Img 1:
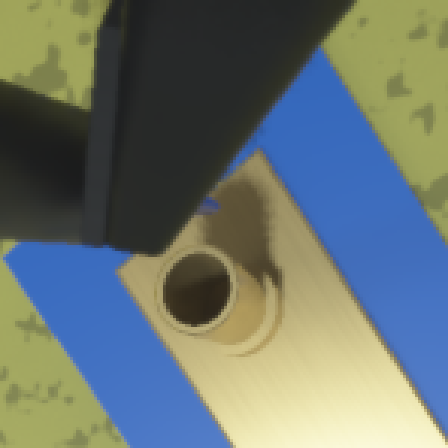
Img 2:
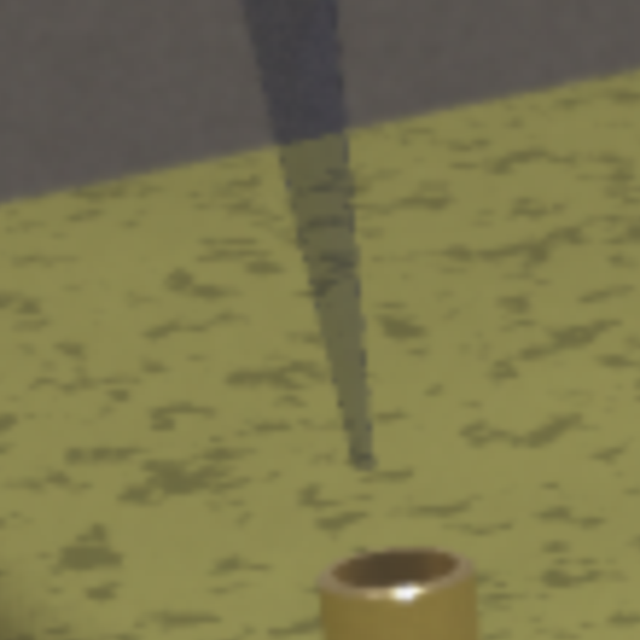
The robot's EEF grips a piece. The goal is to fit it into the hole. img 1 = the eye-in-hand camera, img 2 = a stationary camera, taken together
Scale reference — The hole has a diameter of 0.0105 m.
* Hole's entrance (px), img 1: [196, 290]
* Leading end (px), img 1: [212, 207]
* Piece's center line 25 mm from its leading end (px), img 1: [170, 198]
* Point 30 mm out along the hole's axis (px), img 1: [166, 273]
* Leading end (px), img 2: [364, 467]
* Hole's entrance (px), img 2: [395, 568]
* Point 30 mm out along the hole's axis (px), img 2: [362, 219]
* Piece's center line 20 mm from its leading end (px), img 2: [328, 247]
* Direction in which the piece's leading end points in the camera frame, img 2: [0.13, 0.90, 0.42]
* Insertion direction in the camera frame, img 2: [0.08, 0.94, 0.32]
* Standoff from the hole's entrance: 5.7 mm
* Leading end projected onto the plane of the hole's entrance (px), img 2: [370, 532]
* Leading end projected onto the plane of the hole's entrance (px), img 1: [217, 212]
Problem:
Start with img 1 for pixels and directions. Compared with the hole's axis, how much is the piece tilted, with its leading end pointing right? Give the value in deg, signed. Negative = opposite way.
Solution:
5
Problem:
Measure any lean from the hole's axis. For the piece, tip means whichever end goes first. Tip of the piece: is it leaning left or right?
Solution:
Right.
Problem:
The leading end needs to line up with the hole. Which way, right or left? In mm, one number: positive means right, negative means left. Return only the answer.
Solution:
-2.4
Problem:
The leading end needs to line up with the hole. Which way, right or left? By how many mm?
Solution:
2.4 mm left
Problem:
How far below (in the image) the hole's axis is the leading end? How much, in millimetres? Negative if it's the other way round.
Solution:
-10.8
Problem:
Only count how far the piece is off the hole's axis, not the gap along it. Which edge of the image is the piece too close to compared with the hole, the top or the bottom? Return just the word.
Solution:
top
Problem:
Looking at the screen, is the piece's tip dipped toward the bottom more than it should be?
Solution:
No
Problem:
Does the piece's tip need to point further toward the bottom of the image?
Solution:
Yes
